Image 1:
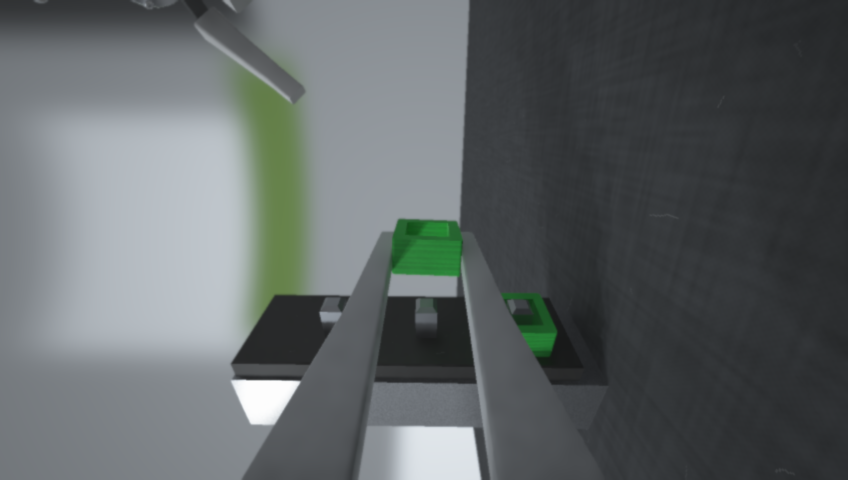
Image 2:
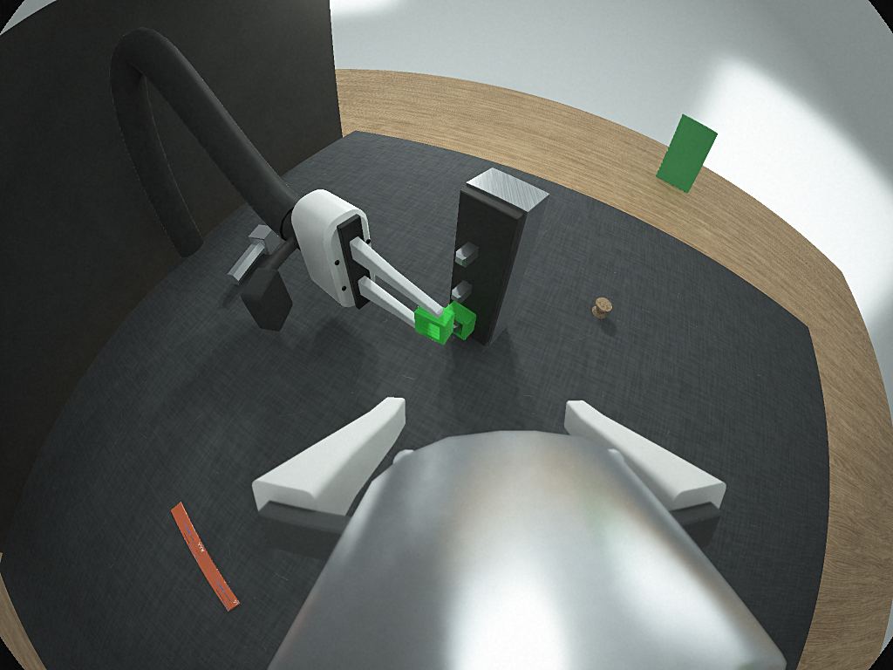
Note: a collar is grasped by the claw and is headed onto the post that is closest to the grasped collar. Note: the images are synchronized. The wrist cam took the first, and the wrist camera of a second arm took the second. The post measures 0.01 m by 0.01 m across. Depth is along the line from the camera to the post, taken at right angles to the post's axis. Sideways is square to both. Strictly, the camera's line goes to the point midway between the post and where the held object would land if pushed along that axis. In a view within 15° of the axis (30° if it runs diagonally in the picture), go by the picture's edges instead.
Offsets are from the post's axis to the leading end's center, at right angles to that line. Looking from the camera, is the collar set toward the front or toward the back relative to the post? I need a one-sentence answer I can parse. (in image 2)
It is set toward the front.
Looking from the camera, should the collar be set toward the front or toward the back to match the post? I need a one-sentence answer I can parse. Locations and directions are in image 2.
It should be set toward the back.
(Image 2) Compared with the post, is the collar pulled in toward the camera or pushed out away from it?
Pulled in
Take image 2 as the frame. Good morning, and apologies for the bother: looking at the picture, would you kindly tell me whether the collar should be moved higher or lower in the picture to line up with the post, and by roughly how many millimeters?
Higher, by 1.0 mm
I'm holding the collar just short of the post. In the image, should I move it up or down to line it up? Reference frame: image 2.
up
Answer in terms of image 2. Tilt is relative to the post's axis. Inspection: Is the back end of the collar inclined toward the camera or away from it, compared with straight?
The back end is inclined 3° toward the camera.
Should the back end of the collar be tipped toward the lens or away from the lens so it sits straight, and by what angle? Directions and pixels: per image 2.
Away from the lens, 3°
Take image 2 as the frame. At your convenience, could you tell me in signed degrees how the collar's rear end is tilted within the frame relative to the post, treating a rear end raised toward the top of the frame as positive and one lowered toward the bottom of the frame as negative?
-10°
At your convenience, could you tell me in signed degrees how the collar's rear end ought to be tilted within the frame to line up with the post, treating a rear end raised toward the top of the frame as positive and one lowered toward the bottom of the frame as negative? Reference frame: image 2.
+10°
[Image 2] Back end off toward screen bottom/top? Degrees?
Toward screen bottom, 10°
